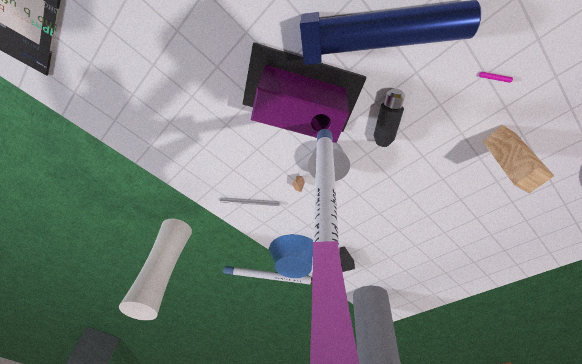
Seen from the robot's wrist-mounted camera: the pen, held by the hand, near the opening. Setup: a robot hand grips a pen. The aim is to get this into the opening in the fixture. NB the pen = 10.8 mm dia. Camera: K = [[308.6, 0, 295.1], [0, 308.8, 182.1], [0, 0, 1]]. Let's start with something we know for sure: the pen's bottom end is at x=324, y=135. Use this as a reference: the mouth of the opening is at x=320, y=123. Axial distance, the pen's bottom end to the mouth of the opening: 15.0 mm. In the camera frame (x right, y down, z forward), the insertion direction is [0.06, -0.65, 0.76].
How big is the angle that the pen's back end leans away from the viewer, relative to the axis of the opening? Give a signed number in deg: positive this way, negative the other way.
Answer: -7

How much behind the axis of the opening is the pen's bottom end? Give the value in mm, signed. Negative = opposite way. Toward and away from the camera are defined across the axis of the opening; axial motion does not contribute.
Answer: 1.4

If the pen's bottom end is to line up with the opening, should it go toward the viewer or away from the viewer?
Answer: Toward

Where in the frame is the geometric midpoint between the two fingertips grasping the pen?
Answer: x=325, y=258

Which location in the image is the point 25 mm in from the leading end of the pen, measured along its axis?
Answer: x=324, y=151

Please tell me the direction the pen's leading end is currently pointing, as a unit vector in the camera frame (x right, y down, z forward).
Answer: [0.07, -0.54, 0.84]

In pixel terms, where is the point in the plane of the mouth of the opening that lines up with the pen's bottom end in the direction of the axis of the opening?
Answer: x=324, y=124

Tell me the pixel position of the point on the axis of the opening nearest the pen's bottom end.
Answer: x=320, y=133
